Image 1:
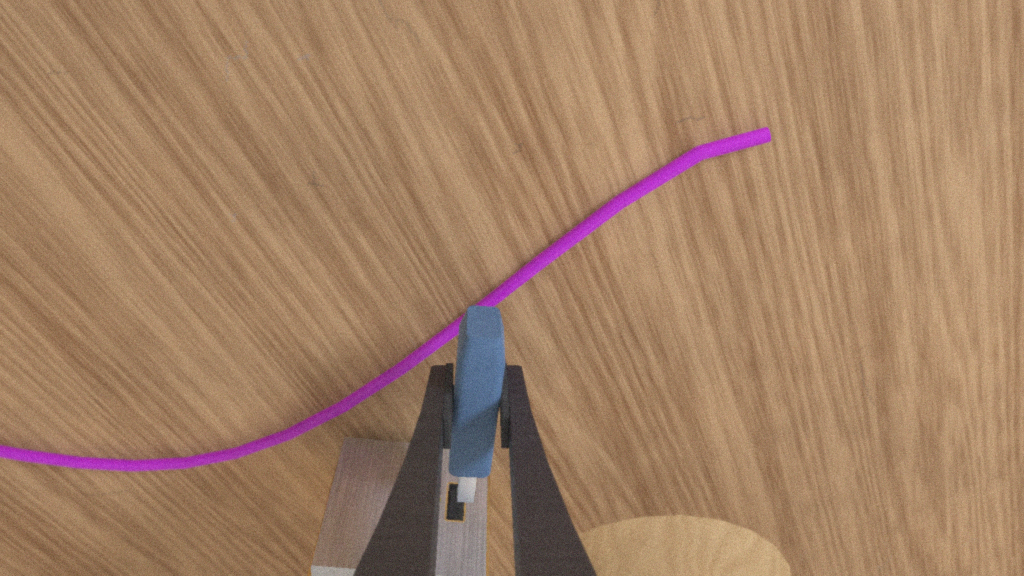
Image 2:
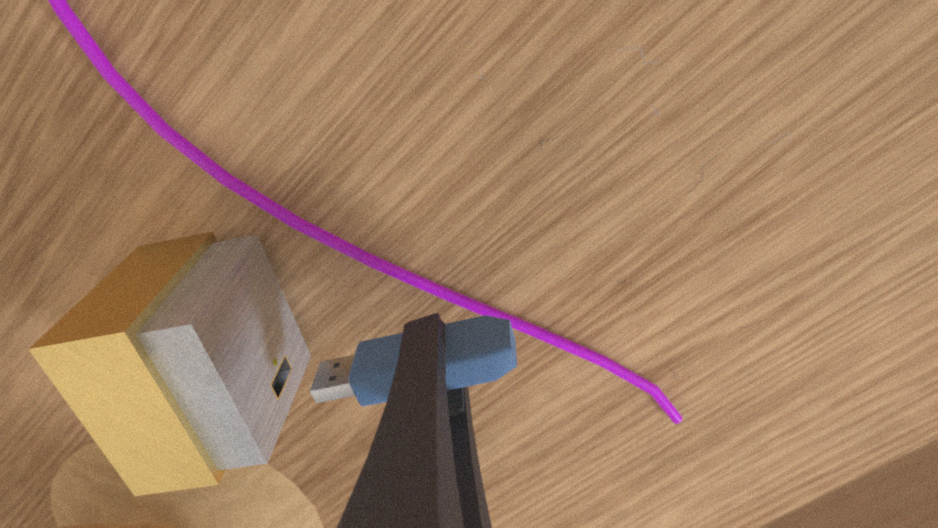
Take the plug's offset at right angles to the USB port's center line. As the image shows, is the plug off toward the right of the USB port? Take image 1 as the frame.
Yes
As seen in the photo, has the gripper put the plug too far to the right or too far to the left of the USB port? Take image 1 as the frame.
It has put it too far to the right.
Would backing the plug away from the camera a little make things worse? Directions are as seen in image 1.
No
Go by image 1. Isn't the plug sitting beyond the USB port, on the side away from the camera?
No
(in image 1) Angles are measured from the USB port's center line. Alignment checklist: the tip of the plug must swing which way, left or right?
left
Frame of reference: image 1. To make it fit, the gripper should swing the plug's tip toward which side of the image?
Left
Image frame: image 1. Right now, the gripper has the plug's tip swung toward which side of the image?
Right
